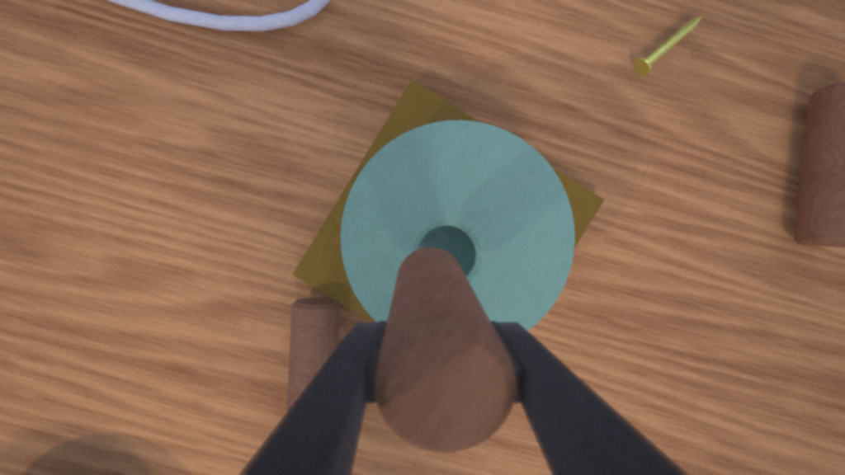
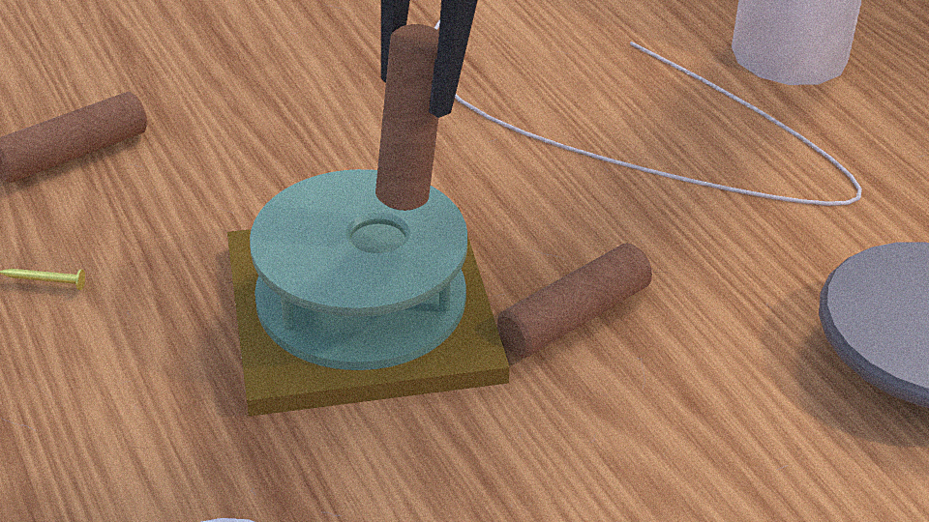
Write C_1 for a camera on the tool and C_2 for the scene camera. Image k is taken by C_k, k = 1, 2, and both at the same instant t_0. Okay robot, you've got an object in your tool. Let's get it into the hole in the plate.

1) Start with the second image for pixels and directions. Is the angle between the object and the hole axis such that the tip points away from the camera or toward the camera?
toward
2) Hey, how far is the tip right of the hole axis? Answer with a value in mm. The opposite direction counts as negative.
11
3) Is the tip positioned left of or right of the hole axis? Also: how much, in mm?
right, 11 mm
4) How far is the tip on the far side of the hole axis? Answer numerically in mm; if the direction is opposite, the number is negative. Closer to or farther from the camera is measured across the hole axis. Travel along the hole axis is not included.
-2
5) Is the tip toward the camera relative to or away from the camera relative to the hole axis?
toward
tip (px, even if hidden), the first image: x=429, y=278
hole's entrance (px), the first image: x=447, y=255
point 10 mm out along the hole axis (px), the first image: x=449, y=257
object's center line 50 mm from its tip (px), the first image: x=436, y=327
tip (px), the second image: x=401, y=197
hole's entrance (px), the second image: x=378, y=232
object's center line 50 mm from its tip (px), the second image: x=412, y=99
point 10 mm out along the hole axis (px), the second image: x=377, y=215
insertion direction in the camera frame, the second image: [-0.02, 0.76, 0.65]
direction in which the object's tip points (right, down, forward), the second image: [-0.12, 0.79, 0.60]
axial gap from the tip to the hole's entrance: 21 mm
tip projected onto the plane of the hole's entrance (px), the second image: x=402, y=235
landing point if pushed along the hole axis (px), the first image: x=427, y=272
